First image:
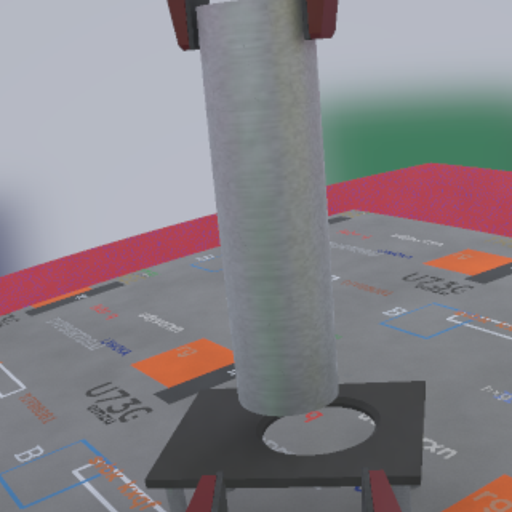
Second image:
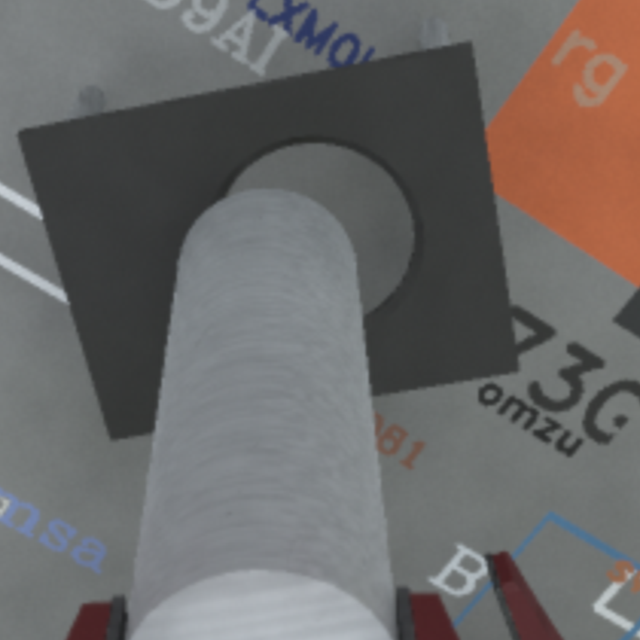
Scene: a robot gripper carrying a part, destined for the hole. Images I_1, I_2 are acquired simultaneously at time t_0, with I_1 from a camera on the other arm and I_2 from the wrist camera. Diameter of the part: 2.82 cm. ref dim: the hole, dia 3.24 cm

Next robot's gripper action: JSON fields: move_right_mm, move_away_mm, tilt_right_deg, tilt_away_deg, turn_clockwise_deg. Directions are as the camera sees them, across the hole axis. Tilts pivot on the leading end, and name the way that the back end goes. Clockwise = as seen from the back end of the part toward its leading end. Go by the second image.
{"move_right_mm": 7.0, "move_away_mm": -2.0, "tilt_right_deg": -3, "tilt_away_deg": 0, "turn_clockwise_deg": 0}
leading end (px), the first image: (288, 392)
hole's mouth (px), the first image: (318, 423)
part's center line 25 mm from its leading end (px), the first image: (280, 308)
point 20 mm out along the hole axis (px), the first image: (310, 358)
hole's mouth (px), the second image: (314, 243)
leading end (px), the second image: (267, 274)
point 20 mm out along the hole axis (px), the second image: (311, 292)
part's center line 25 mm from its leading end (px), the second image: (266, 341)
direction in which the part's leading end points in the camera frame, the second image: [-0.01, -0.53, 0.85]
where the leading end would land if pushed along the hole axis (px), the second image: (270, 250)
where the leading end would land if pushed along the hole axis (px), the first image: (292, 424)

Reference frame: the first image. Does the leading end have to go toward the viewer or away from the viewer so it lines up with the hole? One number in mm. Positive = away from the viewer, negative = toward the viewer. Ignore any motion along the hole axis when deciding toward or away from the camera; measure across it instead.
-1.7
